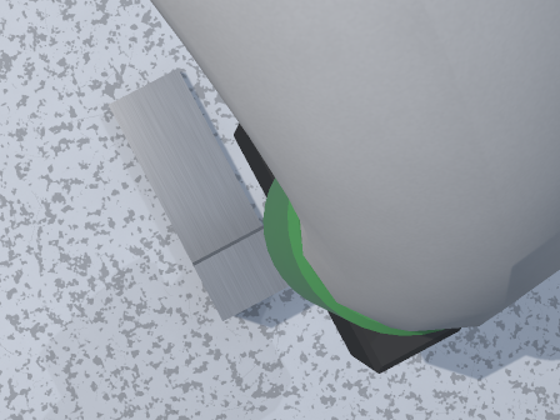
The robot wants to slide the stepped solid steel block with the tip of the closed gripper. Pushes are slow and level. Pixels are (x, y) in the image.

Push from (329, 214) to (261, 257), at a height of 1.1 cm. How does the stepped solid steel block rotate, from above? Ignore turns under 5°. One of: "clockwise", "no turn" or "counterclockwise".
clockwise

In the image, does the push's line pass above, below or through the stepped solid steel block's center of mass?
Below it

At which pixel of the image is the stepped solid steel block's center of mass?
(222, 233)
